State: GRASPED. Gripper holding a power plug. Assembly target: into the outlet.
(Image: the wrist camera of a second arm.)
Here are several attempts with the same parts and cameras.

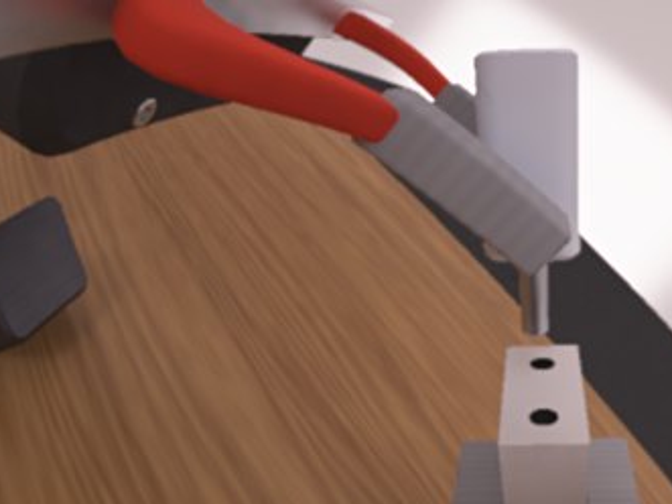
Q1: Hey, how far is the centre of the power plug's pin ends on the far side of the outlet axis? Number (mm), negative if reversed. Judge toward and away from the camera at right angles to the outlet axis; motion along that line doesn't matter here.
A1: 4
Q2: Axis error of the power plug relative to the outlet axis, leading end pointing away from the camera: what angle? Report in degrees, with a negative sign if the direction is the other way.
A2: -2

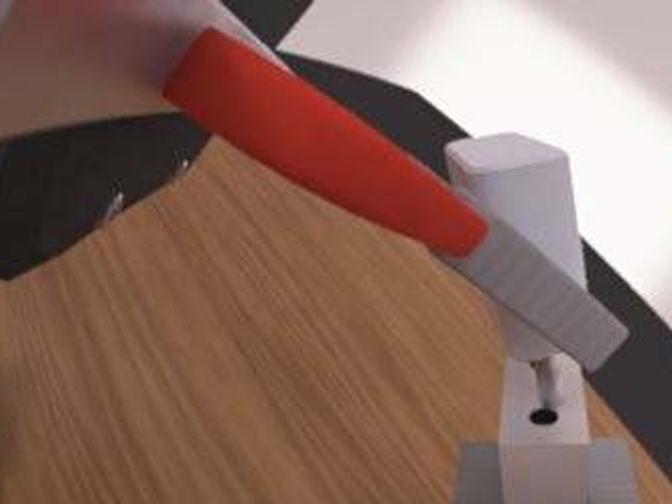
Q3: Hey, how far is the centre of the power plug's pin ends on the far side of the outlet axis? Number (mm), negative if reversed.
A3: 2
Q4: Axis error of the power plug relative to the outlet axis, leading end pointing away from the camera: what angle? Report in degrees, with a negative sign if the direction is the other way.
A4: 3

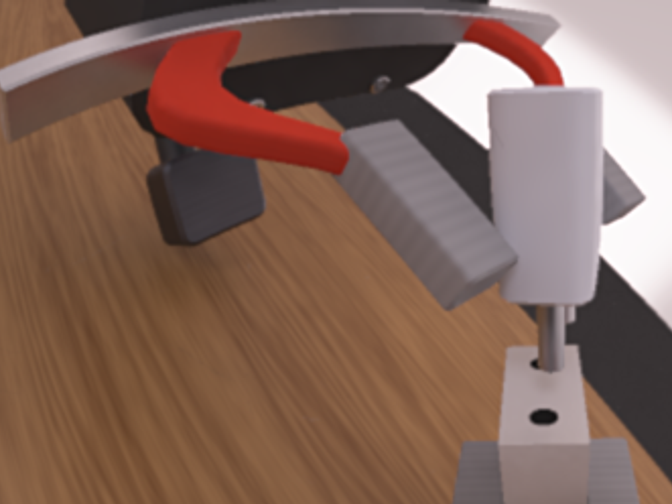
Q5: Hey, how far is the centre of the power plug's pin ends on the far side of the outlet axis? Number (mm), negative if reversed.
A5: 0
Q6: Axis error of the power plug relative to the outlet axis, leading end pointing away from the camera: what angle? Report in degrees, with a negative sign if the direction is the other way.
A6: 0
